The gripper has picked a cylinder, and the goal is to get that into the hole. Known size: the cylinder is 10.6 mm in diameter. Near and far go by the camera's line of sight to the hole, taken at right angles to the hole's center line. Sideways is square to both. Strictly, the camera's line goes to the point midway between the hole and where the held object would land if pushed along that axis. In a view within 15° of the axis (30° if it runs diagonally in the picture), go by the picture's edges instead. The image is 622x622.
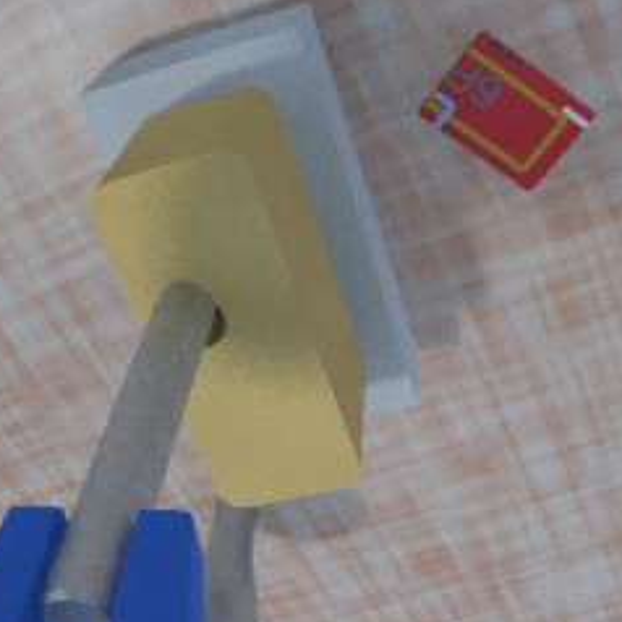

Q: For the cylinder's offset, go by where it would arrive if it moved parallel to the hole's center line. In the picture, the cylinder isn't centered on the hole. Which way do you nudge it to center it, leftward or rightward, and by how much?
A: Rightward, 2.8 mm

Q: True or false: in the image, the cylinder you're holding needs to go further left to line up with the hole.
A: False

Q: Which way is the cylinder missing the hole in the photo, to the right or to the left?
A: It's missing it to the left.

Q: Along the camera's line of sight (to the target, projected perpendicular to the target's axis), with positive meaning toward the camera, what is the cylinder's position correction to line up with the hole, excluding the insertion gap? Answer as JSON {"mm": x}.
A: {"mm": -3.0}
